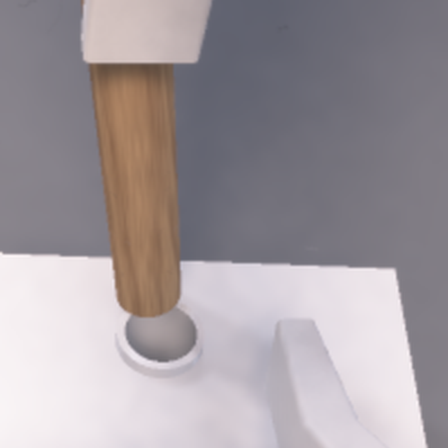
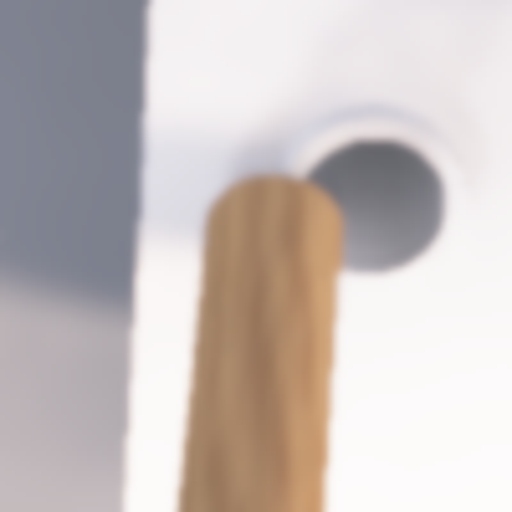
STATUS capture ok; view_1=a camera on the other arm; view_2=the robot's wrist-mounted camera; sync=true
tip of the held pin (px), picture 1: x=148, y=292
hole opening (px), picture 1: x=160, y=332
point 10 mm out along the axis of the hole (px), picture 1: x=167, y=291
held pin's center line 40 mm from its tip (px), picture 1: x=132, y=78
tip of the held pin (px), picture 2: x=273, y=232
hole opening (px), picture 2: x=372, y=209
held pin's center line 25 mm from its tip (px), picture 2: x=254, y=475
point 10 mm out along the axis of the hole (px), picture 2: x=377, y=283
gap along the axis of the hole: 0.1 cm
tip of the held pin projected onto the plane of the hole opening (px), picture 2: x=273, y=225
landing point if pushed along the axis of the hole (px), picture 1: x=148, y=296

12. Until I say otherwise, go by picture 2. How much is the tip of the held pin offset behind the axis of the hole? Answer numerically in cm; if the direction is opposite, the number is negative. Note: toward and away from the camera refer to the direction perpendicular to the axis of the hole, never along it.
0.1

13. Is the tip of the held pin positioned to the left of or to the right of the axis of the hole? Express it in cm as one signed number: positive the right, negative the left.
-0.7

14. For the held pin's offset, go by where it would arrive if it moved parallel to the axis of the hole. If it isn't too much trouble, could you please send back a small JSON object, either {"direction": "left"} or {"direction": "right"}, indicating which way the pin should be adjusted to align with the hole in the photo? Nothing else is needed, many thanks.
{"direction": "right"}

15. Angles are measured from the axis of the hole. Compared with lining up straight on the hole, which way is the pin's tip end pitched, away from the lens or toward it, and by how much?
Toward the lens, 8°

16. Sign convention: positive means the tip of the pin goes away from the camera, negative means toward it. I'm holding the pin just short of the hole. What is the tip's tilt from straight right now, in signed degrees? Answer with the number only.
-8

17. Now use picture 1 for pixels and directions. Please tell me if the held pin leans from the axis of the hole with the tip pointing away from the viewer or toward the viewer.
toward

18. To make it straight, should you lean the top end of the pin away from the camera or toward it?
toward
